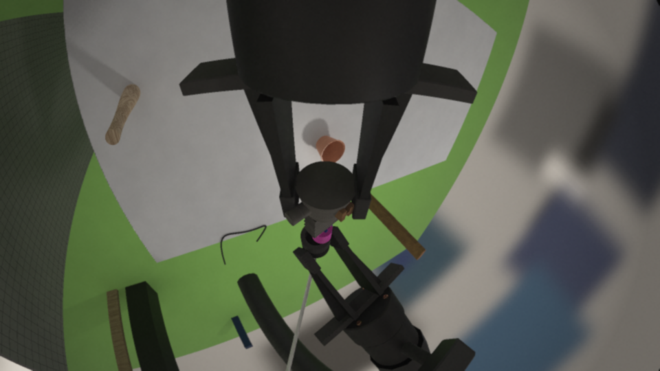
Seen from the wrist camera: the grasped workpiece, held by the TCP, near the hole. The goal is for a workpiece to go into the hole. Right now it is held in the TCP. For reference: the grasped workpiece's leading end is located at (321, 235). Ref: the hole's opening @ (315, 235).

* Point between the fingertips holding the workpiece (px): (325, 200)
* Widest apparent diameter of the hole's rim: 21 px
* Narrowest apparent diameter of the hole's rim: 19 px
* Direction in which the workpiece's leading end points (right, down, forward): [-0.06, 0.60, 0.80]
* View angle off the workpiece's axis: 25°
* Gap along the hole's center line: 7.7 mm
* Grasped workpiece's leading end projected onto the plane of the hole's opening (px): (321, 238)

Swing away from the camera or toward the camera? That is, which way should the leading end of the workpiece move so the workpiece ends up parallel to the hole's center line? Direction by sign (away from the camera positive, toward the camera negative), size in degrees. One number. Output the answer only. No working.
3

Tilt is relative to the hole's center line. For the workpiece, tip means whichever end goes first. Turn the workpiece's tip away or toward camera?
away

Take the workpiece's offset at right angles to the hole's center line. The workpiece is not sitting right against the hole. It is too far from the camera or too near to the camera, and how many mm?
Too near to the camera, by 2.8 mm.
